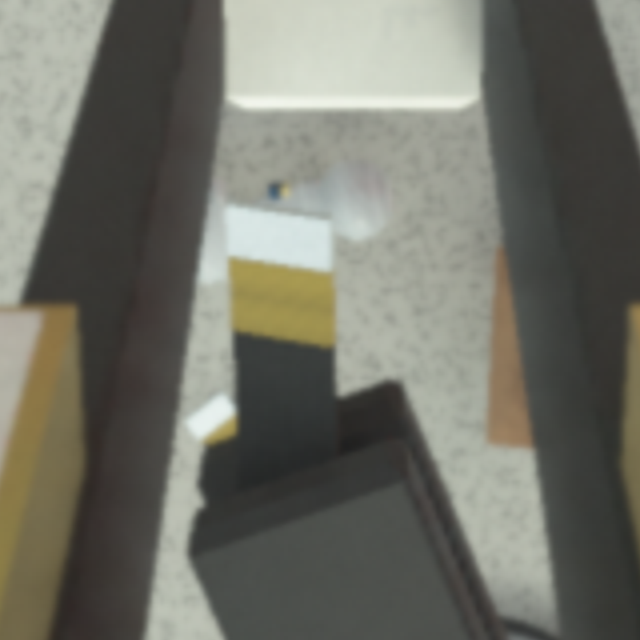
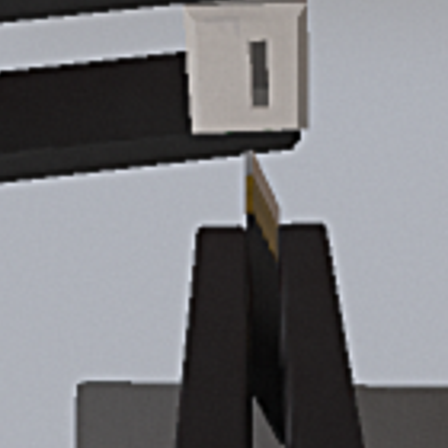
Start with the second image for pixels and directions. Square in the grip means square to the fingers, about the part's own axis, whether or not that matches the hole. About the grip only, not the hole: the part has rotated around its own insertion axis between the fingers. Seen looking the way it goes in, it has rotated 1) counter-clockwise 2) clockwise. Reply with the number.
1
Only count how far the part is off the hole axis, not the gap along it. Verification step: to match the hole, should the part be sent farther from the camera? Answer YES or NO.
NO
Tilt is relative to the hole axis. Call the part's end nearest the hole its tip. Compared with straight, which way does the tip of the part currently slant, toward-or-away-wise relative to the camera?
Away from the camera
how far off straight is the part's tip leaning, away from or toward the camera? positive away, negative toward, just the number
+2°
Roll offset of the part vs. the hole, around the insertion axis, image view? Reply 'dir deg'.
ccw 19
